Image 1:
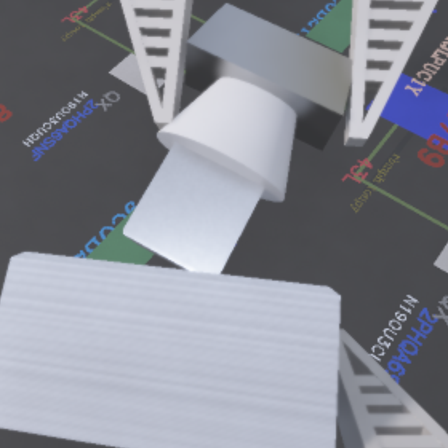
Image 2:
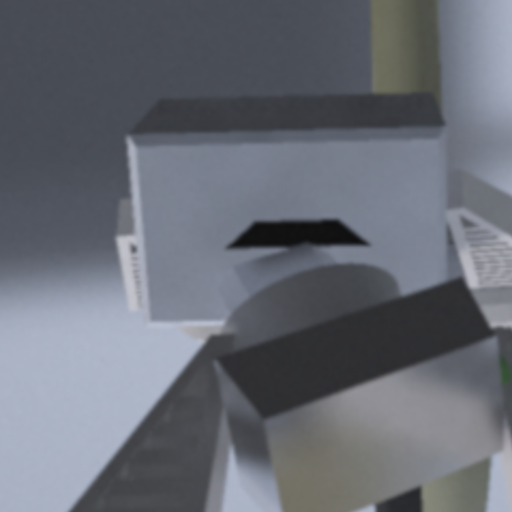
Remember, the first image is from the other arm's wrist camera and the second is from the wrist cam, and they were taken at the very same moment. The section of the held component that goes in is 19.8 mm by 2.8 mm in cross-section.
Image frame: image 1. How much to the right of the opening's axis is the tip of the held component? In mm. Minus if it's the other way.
-4.4
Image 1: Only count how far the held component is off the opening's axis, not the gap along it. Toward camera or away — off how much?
2.2 mm toward the camera.
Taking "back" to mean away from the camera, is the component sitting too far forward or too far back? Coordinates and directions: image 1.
too far forward
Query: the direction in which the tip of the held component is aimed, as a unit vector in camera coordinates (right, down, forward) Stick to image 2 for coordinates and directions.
[-0.37, -0.22, 0.90]
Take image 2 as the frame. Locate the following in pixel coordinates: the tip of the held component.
(272, 261)
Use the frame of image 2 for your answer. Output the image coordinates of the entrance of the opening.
(297, 233)
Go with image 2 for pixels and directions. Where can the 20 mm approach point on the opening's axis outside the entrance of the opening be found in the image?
(289, 284)
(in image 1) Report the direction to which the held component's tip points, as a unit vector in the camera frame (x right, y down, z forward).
[-0.49, 0.81, -0.32]
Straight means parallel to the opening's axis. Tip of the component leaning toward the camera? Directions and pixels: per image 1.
No
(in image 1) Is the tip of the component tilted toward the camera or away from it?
away
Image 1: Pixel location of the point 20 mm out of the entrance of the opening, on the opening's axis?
(199, 193)
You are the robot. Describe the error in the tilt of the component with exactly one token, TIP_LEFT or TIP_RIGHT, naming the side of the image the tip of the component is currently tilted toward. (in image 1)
TIP_LEFT
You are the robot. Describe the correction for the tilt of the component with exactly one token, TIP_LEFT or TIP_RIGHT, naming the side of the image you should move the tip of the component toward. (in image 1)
TIP_RIGHT
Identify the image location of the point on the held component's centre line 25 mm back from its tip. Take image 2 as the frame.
(320, 330)
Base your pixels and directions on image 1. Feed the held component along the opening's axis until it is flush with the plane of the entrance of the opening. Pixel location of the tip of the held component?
(163, 285)
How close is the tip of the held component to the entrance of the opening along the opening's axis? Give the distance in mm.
5.0 mm
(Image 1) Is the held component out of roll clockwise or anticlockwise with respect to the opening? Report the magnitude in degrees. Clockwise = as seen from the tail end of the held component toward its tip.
7° anticlockwise
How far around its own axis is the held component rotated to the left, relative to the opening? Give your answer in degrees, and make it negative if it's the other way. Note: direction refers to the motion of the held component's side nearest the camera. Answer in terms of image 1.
-7
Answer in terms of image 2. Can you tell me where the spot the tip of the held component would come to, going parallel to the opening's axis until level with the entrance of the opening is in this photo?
(274, 249)
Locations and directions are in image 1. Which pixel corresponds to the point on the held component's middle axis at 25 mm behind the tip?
(227, 150)
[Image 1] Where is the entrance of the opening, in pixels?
(186, 292)
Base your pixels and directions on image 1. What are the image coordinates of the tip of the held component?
(167, 259)
